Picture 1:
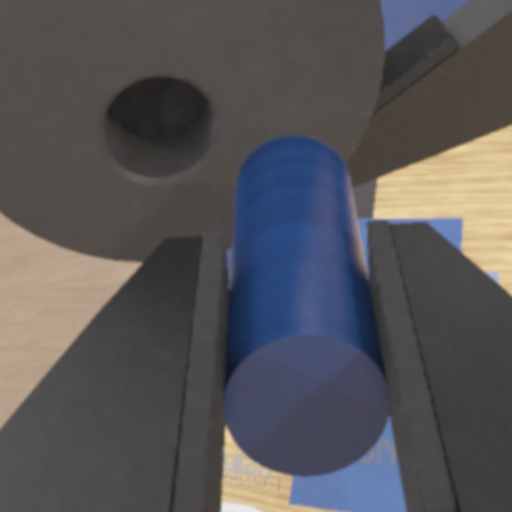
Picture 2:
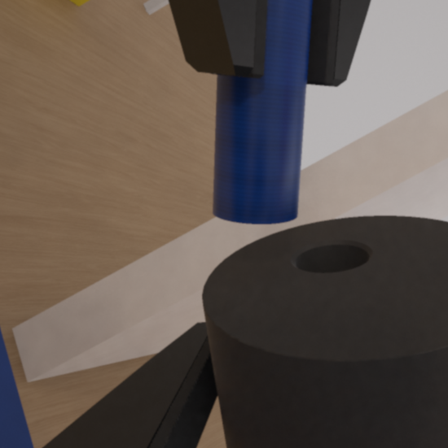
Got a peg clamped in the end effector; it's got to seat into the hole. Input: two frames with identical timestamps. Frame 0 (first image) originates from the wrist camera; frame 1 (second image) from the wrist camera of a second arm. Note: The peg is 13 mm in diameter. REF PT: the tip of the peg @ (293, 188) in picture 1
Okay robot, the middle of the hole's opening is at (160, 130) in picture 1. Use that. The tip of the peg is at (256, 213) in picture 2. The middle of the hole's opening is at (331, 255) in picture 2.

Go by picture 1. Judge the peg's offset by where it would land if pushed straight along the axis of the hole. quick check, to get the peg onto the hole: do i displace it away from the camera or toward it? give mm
toward the camera, 5.3 mm

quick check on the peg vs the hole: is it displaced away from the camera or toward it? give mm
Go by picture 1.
away from the camera, 5.3 mm

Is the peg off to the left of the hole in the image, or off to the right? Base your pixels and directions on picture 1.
It's off to the right.

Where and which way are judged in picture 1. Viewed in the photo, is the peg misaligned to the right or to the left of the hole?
Right
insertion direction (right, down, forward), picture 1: [-0.18, -0.34, 0.92]
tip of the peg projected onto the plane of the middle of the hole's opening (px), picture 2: (264, 282)
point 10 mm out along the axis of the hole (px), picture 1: (165, 171)
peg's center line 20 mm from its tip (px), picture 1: (299, 284)

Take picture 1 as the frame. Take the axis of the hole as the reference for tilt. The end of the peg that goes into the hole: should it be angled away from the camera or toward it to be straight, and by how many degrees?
Toward the camera, 6°

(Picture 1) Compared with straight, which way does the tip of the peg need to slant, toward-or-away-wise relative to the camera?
Toward the camera
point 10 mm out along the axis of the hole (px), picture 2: (327, 203)

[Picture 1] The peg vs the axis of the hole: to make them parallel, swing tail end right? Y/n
yes

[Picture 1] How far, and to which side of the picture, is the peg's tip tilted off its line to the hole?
8° to the right
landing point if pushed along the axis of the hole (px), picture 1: (275, 139)
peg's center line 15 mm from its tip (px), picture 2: (260, 117)

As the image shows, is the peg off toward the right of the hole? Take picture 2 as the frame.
No

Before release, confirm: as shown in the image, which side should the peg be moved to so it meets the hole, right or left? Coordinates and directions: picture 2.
Right
